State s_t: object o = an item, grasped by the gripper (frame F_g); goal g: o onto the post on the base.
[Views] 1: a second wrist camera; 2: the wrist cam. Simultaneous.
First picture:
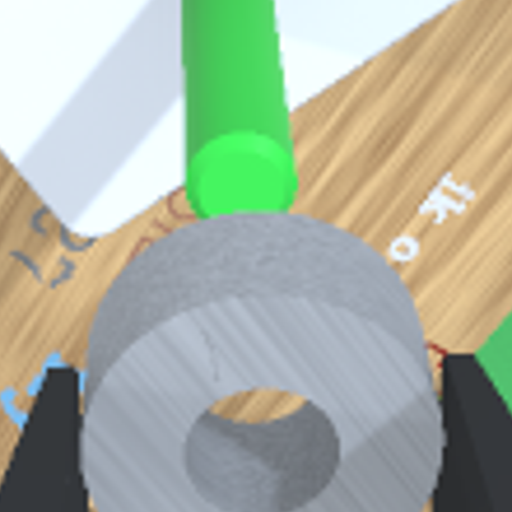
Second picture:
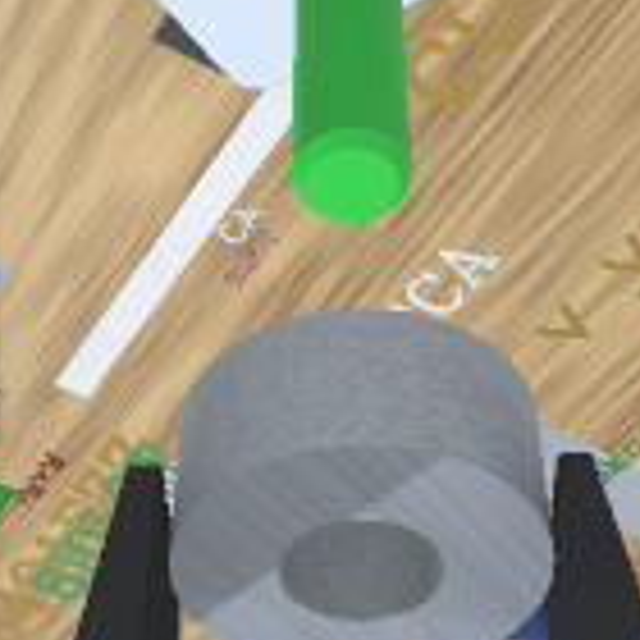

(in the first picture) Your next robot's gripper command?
It's lined up and straight, so guide it straight on.
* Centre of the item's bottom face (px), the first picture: (254, 362)
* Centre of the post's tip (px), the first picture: (241, 191)
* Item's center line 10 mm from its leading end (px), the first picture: (259, 427)
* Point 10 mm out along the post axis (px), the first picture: (245, 239)
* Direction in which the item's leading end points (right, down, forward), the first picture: [0.01, -0.64, 0.77]
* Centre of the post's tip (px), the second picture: (353, 186)
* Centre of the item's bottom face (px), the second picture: (358, 435)
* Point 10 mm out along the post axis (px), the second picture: (354, 258)
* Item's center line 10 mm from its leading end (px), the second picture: (360, 532)
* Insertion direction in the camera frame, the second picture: [-0.01, -0.76, 0.65]
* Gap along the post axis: 31.6 mm
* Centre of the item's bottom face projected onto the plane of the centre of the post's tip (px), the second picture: (352, 184)
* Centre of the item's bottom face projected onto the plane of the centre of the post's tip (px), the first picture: (241, 193)
